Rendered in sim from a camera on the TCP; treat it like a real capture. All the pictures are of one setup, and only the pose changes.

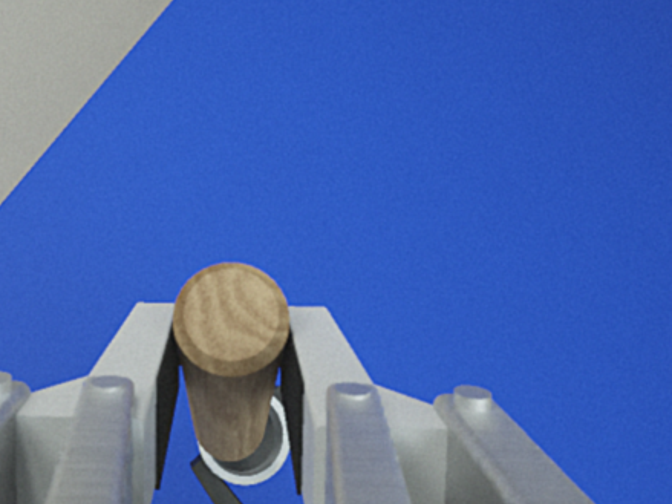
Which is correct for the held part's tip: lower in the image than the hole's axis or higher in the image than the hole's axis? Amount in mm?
Higher, 2.3 mm
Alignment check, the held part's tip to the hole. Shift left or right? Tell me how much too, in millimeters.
Right, 4.5 mm
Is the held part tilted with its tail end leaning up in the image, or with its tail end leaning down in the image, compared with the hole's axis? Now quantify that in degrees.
Up, 9.6°
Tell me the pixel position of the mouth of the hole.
[244, 433]
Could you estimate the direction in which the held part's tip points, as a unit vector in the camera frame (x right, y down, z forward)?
[0.03, 0.51, 0.86]

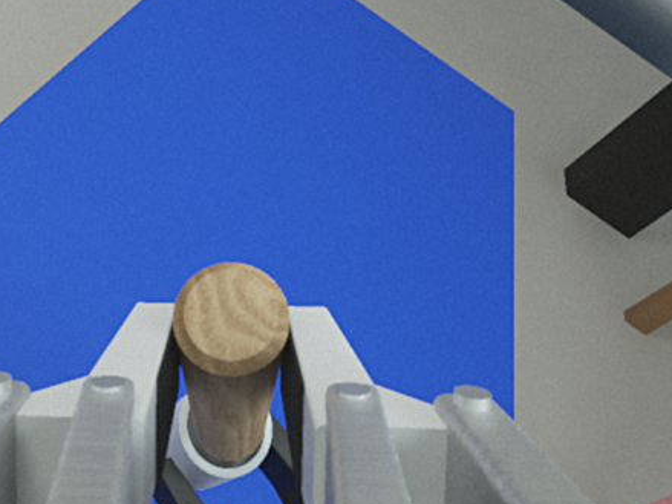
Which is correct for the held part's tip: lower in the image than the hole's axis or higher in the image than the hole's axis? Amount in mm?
Lower, 0.3 mm
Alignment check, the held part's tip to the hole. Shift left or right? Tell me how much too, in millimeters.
0.0 mm
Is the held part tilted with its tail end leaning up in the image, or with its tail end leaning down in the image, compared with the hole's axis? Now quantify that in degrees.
Up, 0.8°
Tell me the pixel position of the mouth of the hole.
[226, 424]
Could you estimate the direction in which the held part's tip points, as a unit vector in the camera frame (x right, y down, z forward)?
[0.03, 0.51, 0.86]

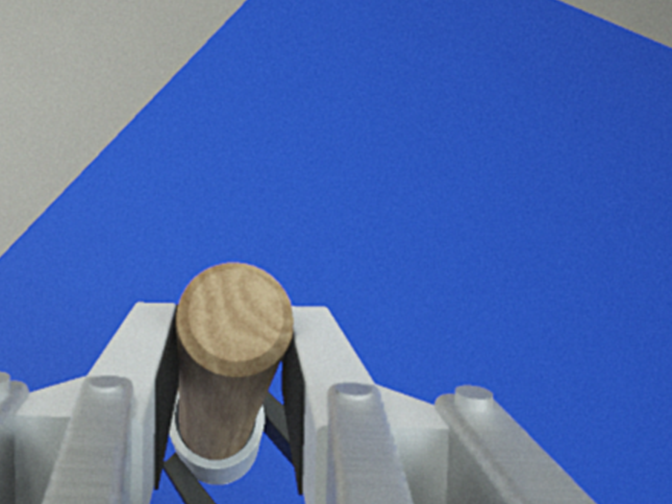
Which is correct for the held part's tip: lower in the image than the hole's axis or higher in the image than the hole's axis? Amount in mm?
Lower, 2.1 mm
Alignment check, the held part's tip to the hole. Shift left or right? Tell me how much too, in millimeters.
Right, 0.1 mm
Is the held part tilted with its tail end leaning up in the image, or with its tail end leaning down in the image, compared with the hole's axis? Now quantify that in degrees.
Down, 0.2°
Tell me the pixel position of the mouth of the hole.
[215, 416]
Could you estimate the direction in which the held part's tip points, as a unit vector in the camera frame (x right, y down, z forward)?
[-0.02, 0.51, 0.86]

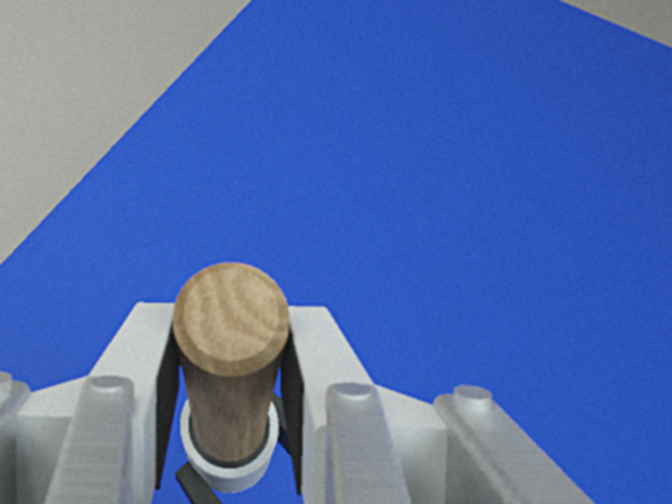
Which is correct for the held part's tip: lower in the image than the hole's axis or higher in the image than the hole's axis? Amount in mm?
0.0 mm
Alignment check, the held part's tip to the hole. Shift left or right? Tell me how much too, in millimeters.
0.0 mm
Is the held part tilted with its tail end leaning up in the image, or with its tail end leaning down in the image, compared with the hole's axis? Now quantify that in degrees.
0.0°
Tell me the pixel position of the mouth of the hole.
[229, 424]
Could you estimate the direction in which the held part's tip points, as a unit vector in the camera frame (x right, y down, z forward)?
[0.03, 0.51, 0.86]

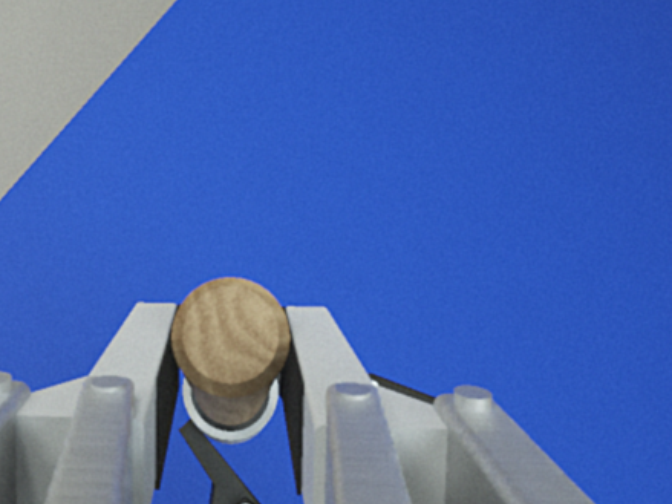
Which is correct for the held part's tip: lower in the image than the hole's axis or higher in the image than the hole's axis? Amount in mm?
0.0 mm
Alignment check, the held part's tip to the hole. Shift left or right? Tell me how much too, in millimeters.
0.0 mm
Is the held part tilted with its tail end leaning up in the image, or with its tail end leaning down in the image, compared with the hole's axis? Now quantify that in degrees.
Down, 0.3°
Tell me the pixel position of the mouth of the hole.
[230, 389]
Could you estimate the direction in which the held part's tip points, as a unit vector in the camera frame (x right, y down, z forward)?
[0.03, 0.39, 0.92]

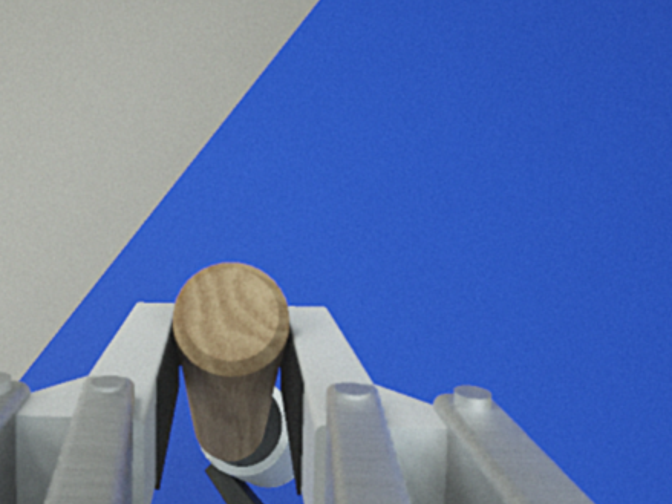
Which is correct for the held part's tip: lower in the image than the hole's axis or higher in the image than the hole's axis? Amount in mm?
Lower, 0.8 mm
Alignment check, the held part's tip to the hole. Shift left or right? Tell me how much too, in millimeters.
Right, 3.0 mm
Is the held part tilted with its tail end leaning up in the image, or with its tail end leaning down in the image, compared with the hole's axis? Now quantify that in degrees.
Up, 1.4°
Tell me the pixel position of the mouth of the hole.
[242, 423]
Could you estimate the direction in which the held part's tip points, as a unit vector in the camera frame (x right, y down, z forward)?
[0.03, 0.51, 0.86]

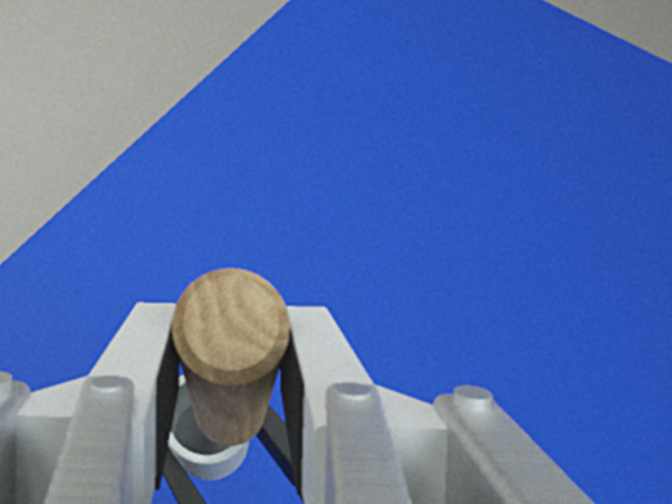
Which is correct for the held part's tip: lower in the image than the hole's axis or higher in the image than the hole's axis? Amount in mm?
Lower, 1.2 mm
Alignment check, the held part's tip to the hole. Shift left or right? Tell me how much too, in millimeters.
Left, 6.8 mm
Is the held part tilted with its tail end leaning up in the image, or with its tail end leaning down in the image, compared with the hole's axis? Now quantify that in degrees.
Down, 3.3°
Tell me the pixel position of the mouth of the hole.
[206, 414]
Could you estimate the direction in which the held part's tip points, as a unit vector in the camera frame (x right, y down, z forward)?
[0.03, 0.46, 0.89]

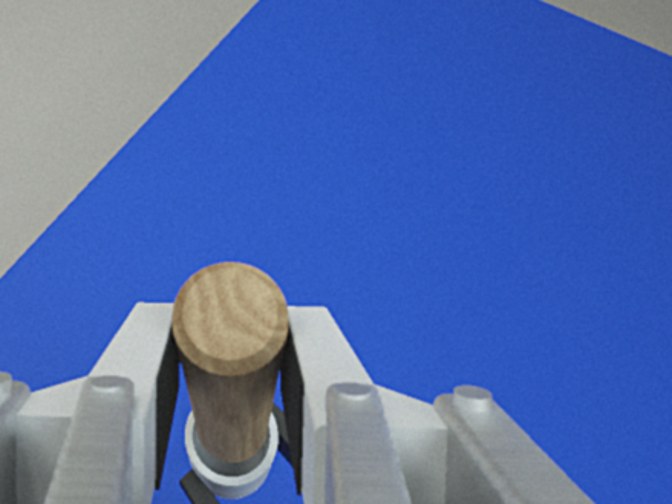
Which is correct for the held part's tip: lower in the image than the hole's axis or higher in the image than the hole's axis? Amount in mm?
Higher, 0.2 mm
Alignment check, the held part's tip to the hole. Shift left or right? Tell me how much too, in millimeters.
Left, 0.2 mm
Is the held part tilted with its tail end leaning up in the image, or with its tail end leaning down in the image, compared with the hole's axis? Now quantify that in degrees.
Up, 0.3°
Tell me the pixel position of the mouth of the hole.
[231, 434]
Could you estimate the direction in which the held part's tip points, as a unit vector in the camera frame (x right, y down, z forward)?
[0.04, 0.51, 0.86]
